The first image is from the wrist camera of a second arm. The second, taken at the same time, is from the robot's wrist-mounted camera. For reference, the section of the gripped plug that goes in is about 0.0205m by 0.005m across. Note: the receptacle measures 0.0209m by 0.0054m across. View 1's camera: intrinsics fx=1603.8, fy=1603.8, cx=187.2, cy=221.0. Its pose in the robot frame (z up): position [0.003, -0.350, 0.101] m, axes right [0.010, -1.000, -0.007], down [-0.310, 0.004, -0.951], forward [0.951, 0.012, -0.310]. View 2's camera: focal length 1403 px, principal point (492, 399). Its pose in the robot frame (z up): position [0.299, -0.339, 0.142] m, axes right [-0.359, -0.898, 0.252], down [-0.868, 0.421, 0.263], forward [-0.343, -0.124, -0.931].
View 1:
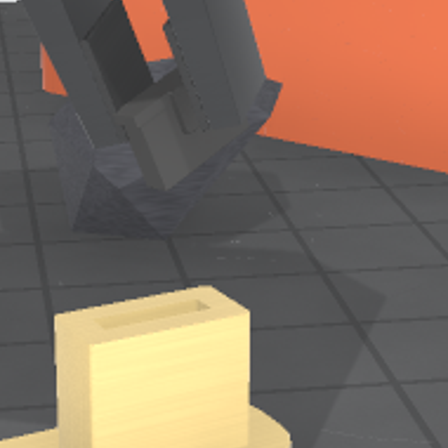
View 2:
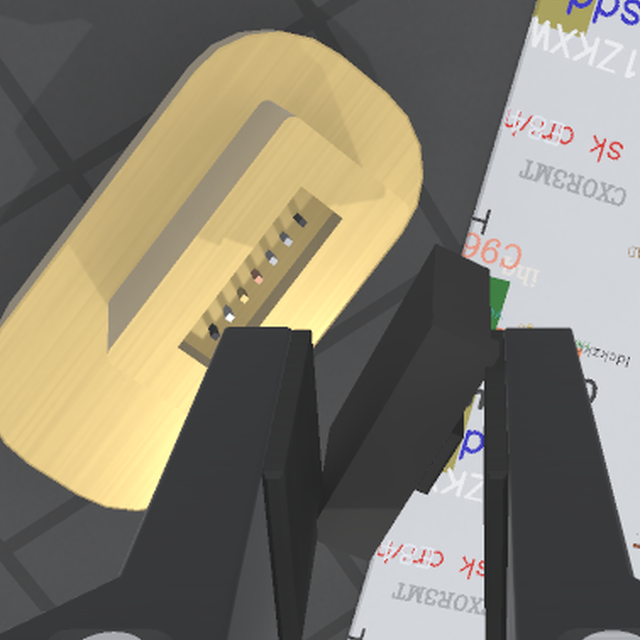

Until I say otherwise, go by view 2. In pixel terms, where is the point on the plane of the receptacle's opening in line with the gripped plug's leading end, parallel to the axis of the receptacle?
(351, 284)
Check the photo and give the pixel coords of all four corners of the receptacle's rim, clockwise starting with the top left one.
(301, 186), (342, 218), (220, 377), (177, 347)
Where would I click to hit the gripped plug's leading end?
(406, 349)
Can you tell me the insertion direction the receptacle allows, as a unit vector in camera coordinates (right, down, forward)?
[-0.25, -0.26, 0.93]
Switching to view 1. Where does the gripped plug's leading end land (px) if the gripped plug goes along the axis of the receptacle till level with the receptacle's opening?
(200, 322)
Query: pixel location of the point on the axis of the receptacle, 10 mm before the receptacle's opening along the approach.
(151, 260)
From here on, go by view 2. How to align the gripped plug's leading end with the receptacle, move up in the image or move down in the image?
Up
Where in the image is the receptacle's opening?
(260, 282)
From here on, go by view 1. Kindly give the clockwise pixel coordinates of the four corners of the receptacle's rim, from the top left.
(92, 319), (197, 299), (211, 308), (105, 329)
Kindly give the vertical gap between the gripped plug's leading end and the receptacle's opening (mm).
29.9 mm
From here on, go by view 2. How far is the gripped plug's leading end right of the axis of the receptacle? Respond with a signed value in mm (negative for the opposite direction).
9.5
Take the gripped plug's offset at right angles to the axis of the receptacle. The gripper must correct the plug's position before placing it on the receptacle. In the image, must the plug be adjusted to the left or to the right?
To the left
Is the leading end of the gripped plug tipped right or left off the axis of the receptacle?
Right
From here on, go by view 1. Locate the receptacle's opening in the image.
(152, 314)
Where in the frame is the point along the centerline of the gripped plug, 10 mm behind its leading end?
(180, 107)
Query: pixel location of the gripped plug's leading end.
(199, 157)
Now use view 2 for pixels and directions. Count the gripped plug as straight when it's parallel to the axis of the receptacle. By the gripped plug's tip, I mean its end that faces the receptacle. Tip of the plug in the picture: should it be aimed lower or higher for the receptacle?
lower
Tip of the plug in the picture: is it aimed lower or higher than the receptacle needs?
higher
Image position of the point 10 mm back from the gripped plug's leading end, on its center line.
(401, 414)
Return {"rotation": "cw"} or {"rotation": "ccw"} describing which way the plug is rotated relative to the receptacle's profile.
{"rotation": "ccw"}
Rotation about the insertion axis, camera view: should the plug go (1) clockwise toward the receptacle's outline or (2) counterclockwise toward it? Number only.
1
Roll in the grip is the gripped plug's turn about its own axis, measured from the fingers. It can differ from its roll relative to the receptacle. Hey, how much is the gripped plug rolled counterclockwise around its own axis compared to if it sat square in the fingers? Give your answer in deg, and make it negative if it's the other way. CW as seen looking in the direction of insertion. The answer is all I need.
-28
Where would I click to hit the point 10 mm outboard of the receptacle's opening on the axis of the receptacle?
(270, 301)
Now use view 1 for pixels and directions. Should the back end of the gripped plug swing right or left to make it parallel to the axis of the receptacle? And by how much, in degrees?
Right, 19 degrees
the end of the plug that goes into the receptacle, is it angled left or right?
right
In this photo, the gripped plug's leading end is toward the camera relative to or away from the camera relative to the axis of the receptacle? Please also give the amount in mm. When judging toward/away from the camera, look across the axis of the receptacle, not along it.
Toward, 4.3 mm
